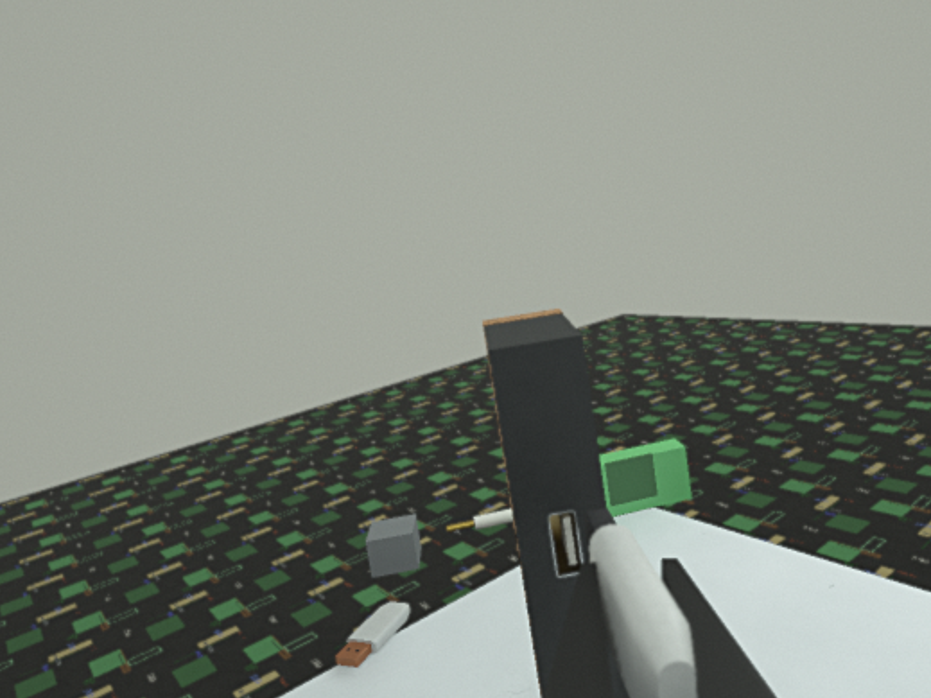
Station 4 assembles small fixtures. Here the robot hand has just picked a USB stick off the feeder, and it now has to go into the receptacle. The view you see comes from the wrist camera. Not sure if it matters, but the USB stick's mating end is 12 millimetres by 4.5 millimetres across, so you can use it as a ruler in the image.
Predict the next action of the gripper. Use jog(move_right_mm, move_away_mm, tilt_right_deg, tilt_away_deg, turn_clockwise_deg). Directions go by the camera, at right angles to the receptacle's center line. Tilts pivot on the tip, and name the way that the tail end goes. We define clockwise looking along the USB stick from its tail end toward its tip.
jog(-5.9, 2.0, -2, 0, -5)
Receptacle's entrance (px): (565, 543)
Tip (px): (598, 540)
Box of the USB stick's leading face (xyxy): [584, 507, 611, 573]
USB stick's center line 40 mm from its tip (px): (663, 671)
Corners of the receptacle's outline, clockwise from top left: (549, 515), (573, 511), (582, 571), (558, 576)
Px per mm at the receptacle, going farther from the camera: 4.9
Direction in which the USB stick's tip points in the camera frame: [-0.15, -0.07, 0.99]
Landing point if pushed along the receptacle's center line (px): (591, 523)
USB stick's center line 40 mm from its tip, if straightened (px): (652, 676)
